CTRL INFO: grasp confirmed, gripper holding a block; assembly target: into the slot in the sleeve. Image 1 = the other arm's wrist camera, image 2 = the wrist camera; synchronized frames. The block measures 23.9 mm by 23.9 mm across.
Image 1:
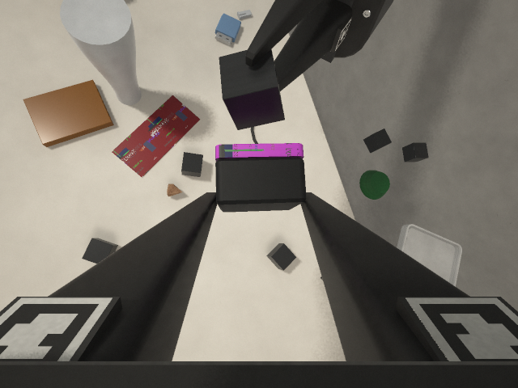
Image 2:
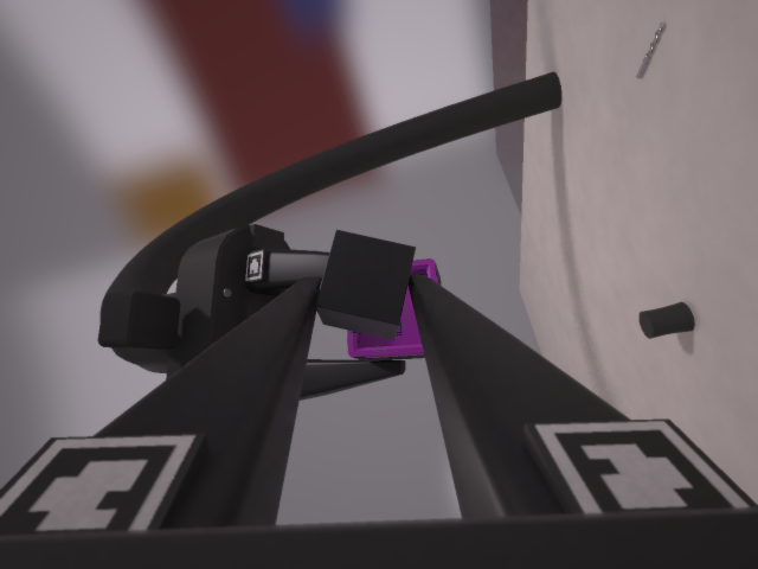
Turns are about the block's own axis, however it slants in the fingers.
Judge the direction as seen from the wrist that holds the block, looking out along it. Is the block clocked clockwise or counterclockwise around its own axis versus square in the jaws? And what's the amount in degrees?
14° clockwise
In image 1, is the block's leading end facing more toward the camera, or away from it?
Toward
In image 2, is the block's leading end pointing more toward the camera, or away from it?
Away
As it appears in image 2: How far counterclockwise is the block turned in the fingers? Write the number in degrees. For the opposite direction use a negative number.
-14
